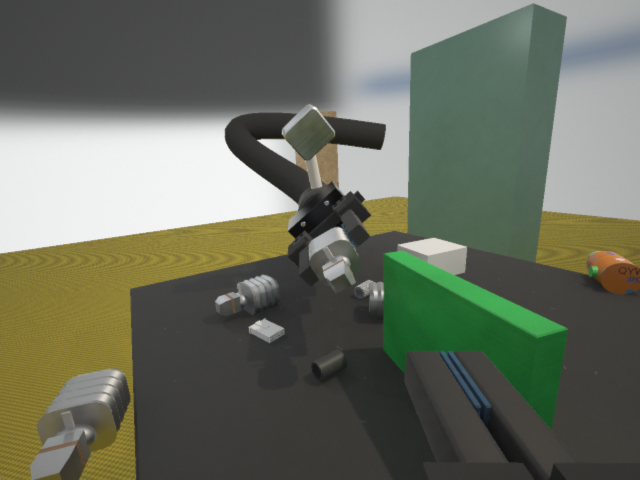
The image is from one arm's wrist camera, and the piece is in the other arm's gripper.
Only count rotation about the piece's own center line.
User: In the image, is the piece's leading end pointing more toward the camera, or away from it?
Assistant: Toward

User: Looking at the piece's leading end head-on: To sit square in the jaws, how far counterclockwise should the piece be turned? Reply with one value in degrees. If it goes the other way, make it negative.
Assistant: 11
